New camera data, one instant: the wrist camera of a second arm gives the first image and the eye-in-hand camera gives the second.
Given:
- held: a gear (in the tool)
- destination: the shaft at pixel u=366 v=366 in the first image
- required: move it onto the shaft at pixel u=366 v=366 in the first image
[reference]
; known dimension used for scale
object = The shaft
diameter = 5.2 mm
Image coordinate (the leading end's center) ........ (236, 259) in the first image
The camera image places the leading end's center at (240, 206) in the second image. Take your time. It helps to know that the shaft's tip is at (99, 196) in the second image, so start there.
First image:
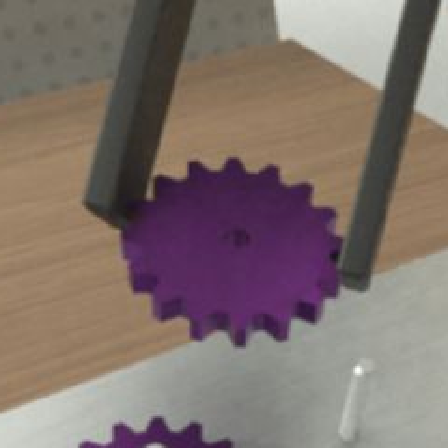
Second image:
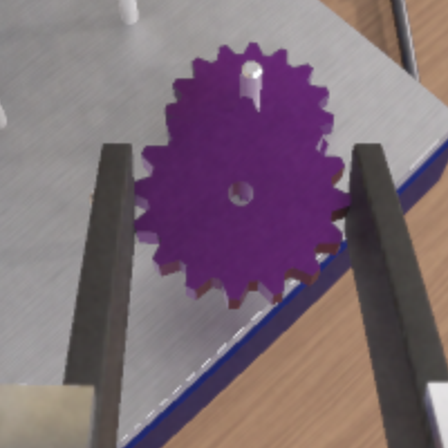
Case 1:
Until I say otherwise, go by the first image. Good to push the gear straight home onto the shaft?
No. Move the gear 32.1 mm to the right and 13.1 mm toward the viewer. Then slide it straight on.
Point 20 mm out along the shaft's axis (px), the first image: (379, 314)
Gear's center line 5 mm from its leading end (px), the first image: (237, 244)
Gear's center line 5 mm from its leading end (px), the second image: (240, 196)
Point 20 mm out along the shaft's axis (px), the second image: (87, 160)
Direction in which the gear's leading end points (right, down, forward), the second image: [0.03, 0.39, 0.92]
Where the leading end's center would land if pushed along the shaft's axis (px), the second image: (239, 229)
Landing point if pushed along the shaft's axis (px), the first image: (233, 298)
